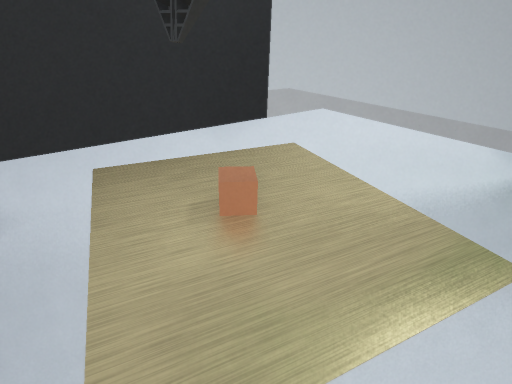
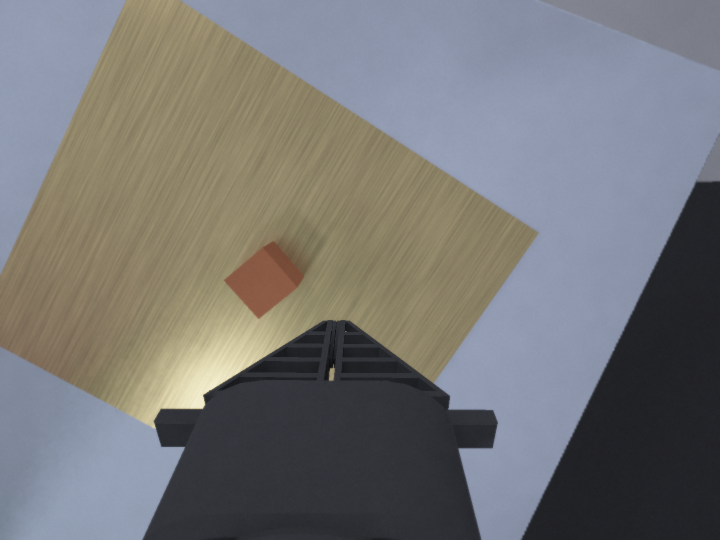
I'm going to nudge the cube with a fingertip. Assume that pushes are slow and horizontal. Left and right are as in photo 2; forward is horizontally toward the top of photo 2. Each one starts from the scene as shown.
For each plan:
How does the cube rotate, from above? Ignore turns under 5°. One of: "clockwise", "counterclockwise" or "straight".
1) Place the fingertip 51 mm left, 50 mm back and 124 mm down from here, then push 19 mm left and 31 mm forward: clockwise
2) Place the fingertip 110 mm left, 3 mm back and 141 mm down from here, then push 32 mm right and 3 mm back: straight
